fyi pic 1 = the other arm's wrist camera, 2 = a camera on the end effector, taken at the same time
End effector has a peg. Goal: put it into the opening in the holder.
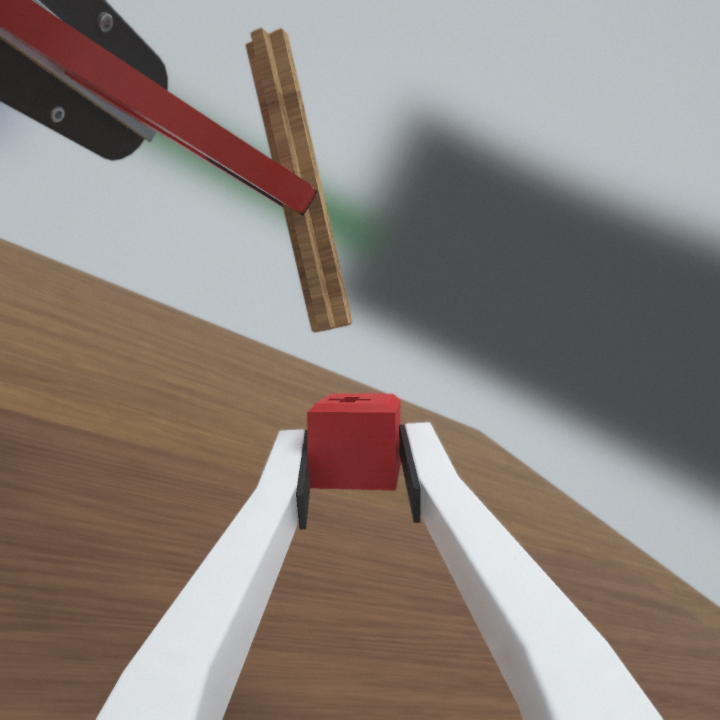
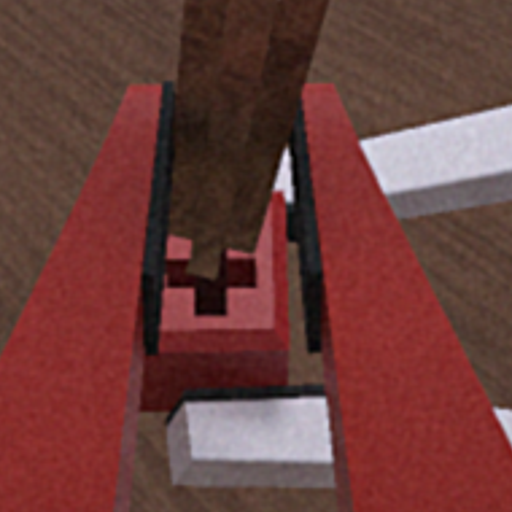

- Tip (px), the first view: (332, 328)
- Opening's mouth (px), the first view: (349, 399)
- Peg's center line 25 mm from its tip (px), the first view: (310, 232)
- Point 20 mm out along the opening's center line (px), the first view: (348, 322)
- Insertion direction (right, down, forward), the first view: [0.01, 1.00, 0.05]
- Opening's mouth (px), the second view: (211, 273)
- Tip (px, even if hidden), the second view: (211, 231)
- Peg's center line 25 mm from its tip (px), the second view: (226, 157)
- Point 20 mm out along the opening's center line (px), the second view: (208, 191)
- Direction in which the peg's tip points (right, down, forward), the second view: [-0.08, 0.50, 0.87]
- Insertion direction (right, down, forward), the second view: [-0.01, 0.66, 0.75]
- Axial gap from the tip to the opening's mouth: 18.3 mm
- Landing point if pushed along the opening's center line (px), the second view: (213, 304)
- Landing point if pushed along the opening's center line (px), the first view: (333, 399)
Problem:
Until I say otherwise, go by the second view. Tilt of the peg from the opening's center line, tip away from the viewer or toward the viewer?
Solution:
Away
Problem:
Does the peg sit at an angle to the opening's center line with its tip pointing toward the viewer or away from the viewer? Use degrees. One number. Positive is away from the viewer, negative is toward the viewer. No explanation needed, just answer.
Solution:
12
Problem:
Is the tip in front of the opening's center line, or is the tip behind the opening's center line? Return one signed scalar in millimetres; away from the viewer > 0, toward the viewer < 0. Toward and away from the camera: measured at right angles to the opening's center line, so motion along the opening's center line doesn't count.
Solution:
-4.2
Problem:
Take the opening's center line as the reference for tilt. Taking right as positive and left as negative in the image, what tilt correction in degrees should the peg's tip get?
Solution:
4°
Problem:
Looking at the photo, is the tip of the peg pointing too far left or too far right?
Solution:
It's pointing too far left.
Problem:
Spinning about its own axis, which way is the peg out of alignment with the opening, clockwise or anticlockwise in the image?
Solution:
It's out clockwise.
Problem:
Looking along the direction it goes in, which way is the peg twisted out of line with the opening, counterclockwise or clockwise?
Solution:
It's twisted 12° clockwise out of line.
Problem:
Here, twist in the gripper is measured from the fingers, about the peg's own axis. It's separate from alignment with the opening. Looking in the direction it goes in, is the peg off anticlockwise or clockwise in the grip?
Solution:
clockwise
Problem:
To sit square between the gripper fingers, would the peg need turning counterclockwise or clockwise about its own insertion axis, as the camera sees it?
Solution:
Counterclockwise
